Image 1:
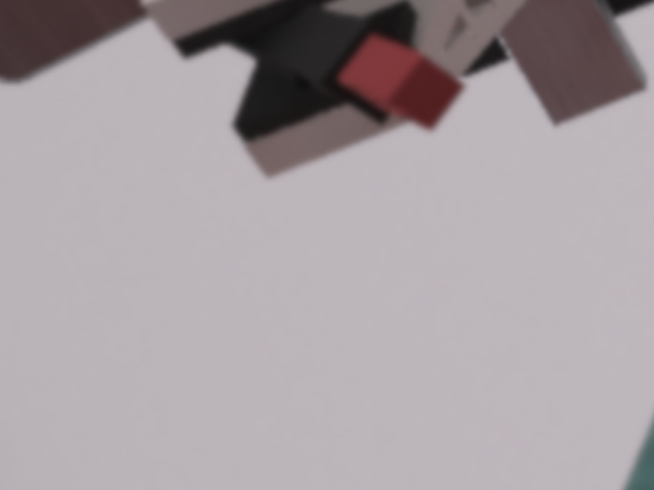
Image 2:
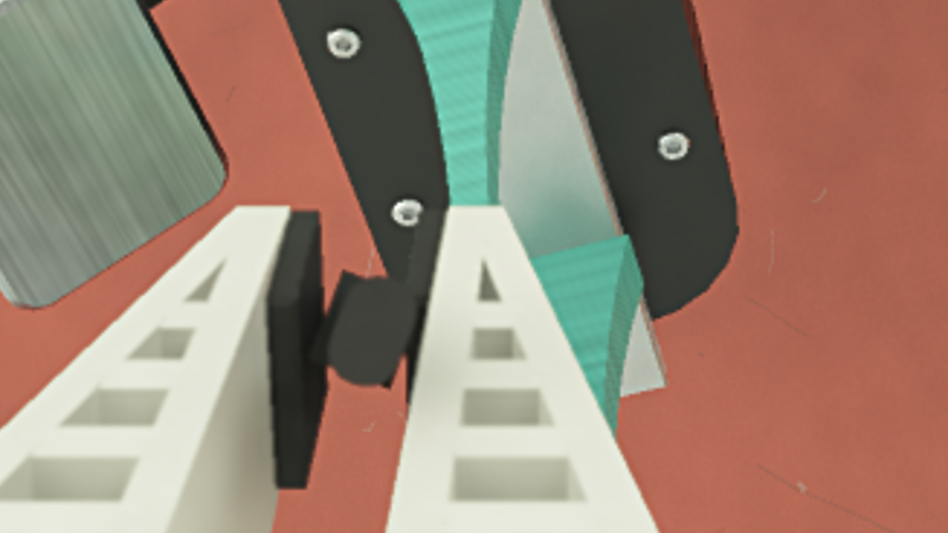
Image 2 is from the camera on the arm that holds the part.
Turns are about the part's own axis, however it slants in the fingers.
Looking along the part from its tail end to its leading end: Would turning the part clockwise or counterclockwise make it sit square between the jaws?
Counterclockwise

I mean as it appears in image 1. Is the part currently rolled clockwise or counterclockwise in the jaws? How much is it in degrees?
Counterclockwise, 20°
